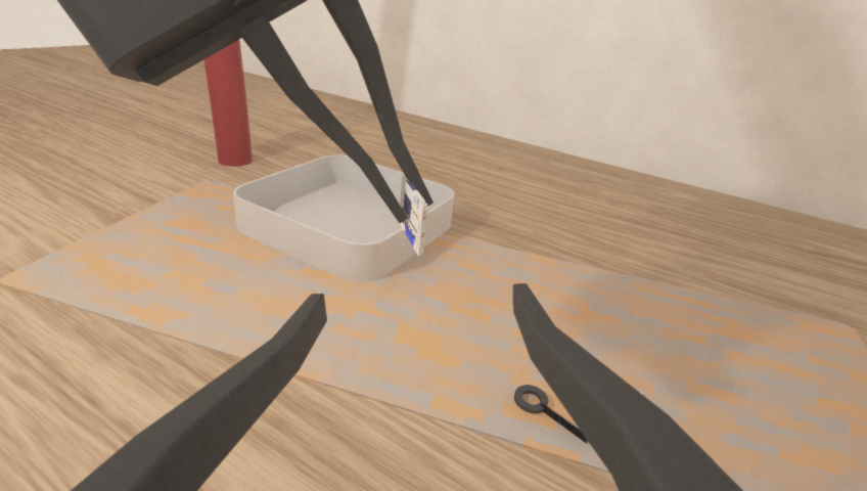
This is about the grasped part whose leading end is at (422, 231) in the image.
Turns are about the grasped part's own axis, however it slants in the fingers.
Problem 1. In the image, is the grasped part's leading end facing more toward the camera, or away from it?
toward

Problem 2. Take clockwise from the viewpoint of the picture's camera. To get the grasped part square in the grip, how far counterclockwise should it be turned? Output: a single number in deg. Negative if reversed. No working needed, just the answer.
30

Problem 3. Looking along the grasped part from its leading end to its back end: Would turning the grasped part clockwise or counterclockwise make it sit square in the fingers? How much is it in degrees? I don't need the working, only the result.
counterclockwise, 30°

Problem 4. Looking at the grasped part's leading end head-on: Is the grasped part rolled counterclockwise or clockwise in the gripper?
clockwise

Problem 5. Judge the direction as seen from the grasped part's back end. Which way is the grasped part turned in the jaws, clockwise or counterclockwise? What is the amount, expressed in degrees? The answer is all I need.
counterclockwise, 30°
